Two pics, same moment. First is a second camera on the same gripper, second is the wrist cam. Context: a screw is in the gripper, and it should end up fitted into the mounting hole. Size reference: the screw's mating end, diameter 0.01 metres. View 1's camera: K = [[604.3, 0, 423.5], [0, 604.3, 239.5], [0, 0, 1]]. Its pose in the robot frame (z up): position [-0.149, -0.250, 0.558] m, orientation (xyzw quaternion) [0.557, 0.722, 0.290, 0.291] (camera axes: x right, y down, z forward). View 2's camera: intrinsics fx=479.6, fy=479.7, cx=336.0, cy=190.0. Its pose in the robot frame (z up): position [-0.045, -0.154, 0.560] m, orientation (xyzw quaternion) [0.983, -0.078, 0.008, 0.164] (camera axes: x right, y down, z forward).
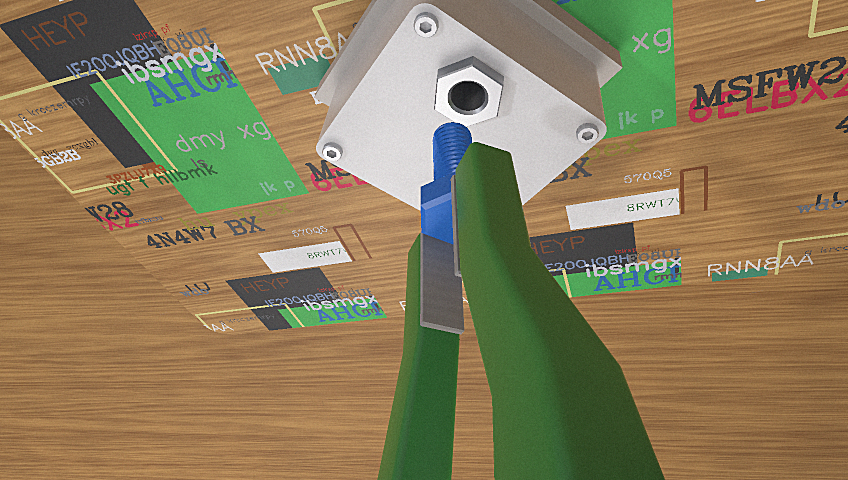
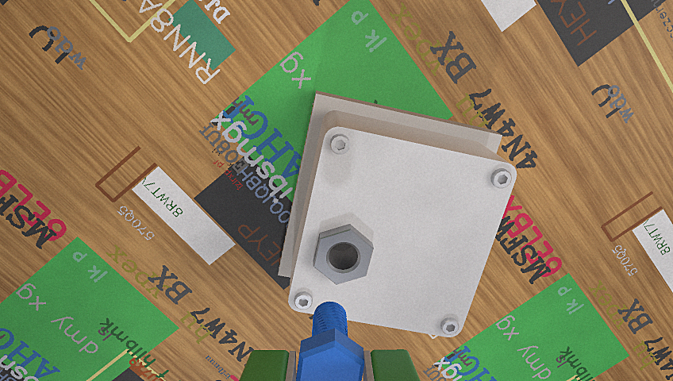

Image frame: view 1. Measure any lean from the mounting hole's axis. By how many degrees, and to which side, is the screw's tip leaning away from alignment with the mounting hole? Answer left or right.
6 degrees, left
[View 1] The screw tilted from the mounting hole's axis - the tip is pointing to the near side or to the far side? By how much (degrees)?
0 degrees
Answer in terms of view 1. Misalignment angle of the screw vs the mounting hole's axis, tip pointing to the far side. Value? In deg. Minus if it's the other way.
0
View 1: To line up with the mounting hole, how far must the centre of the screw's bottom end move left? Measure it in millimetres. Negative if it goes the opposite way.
-3.3
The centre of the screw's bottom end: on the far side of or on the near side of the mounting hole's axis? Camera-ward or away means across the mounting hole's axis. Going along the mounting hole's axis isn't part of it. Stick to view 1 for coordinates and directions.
Near side
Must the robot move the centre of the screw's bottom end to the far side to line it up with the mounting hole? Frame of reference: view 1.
Yes
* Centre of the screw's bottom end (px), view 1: [452, 136]
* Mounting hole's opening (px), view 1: [467, 98]
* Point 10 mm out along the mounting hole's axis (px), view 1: [466, 119]
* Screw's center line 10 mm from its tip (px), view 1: [453, 163]
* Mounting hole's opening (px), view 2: [343, 257]
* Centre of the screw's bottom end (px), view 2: [329, 315]
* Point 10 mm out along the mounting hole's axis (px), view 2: [345, 271]
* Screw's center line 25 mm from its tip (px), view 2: [329, 365]
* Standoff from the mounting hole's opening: 26.9 mm
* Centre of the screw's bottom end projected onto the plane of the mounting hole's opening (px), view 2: [327, 271]
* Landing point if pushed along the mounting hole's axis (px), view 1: [458, 76]
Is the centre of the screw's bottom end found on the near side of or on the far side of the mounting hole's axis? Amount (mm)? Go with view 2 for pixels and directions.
Far side, 4.9 mm
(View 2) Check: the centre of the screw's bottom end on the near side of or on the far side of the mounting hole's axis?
Far side
